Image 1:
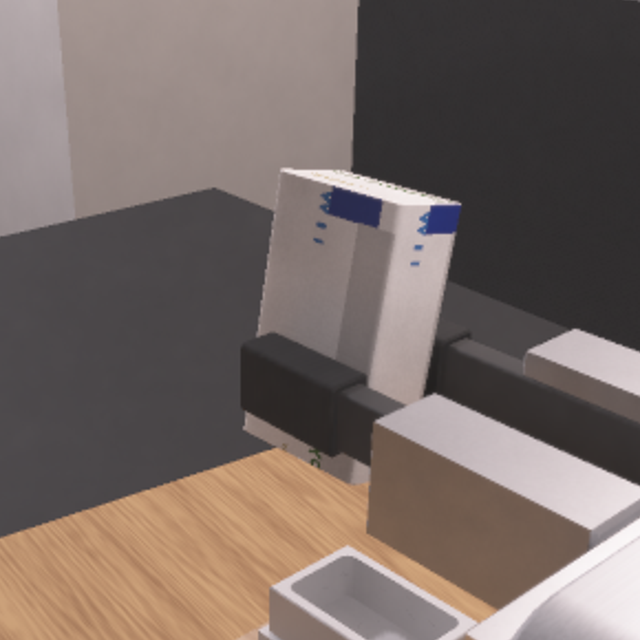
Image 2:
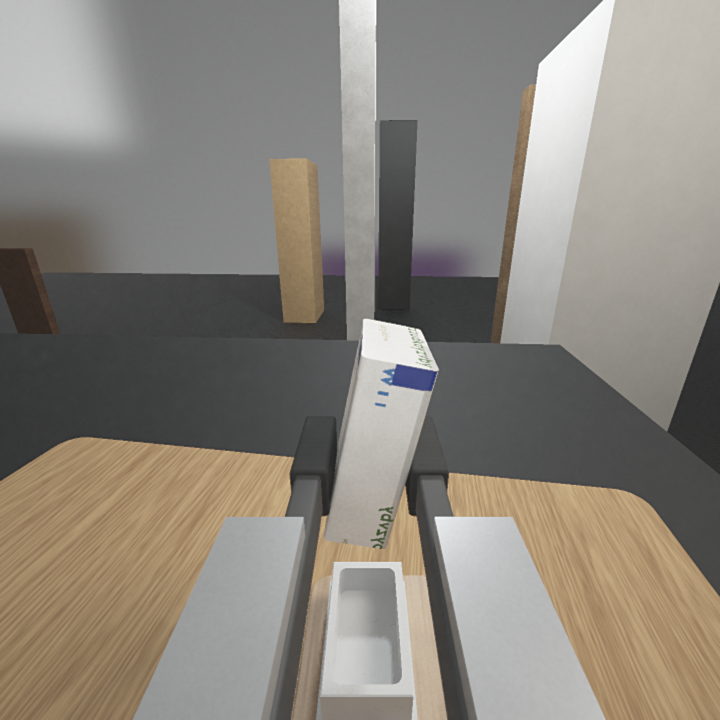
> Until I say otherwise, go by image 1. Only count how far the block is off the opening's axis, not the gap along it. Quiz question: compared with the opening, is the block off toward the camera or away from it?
Away from it
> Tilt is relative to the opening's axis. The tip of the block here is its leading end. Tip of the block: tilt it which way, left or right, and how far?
7° to the right
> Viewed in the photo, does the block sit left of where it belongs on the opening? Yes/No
Yes
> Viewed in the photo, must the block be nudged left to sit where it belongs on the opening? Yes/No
No
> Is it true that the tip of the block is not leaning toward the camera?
No
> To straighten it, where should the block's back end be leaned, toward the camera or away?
It should be leaned toward the camera.
